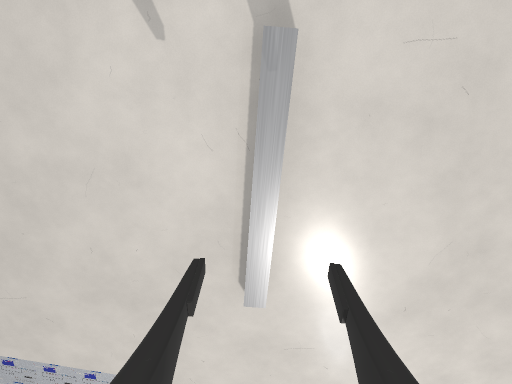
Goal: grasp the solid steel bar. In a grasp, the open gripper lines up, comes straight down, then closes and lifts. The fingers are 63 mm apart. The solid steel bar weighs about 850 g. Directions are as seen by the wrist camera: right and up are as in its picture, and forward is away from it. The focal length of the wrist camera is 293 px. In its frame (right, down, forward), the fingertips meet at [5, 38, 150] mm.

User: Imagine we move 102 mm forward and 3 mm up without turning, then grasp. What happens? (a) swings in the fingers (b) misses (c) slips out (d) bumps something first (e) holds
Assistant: b
